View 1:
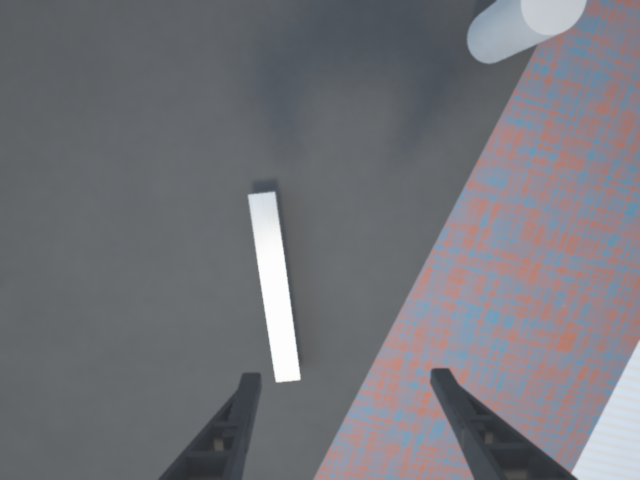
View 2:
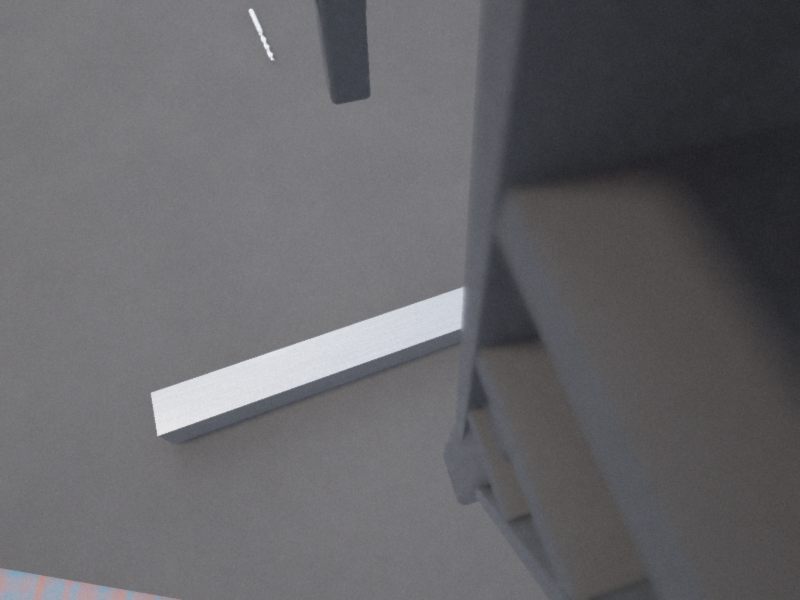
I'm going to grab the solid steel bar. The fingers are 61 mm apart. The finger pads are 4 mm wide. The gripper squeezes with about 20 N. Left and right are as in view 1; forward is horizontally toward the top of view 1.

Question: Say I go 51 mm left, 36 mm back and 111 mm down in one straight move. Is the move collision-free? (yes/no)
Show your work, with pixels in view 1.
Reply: Path of the gripper's tip: [346, 378] to [254, 327]
Height above the table: 143 mm to 32 mm
Nothing is in the way.
Answer: yes
